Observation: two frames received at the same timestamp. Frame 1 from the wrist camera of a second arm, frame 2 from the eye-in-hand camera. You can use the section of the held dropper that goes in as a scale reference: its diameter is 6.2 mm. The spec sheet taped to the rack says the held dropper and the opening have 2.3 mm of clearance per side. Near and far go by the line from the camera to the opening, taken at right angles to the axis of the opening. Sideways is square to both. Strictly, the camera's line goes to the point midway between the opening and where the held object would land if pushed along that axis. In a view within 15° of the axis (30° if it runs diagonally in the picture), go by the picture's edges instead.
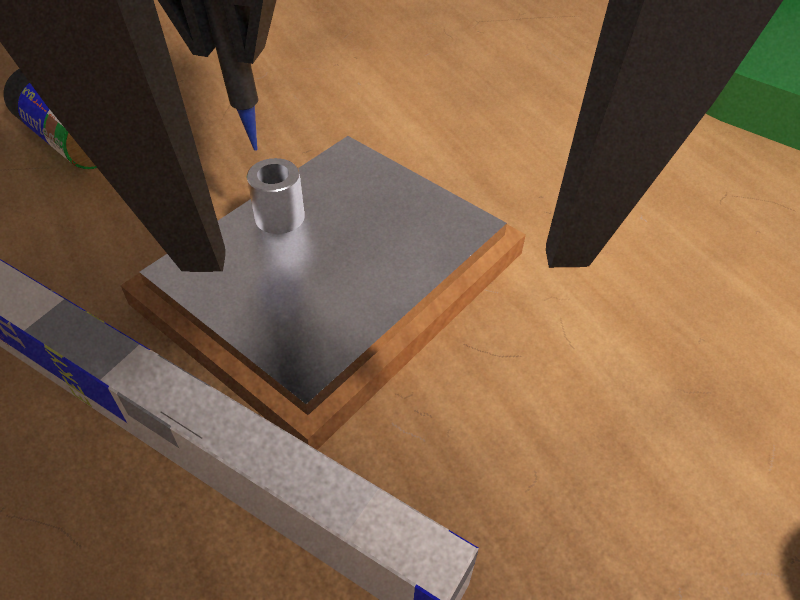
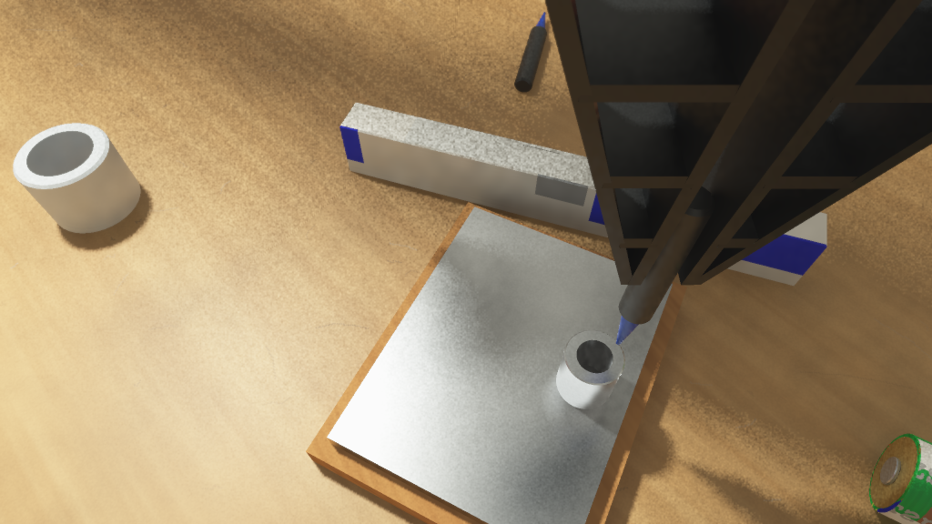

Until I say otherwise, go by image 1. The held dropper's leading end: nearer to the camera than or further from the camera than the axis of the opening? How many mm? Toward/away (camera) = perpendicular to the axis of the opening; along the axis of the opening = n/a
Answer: further, 2 mm
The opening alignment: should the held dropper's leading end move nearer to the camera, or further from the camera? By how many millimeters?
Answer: nearer, 2 mm
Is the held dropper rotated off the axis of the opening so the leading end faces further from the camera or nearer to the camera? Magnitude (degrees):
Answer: 0°
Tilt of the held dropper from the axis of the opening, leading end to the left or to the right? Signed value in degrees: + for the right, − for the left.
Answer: 3
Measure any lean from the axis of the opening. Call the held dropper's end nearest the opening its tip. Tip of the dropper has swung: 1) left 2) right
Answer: 2
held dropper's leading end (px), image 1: (255, 149)
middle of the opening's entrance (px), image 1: (273, 173)
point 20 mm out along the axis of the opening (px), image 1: (265, 124)
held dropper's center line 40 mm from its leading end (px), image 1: (229, 38)
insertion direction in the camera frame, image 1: [-0.02, 0.65, 0.76]
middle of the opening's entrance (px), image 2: (594, 356)
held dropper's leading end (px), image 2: (618, 343)
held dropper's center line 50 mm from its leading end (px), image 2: (674, 236)
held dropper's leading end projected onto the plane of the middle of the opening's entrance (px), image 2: (611, 356)
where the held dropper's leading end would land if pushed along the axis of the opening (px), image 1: (259, 171)
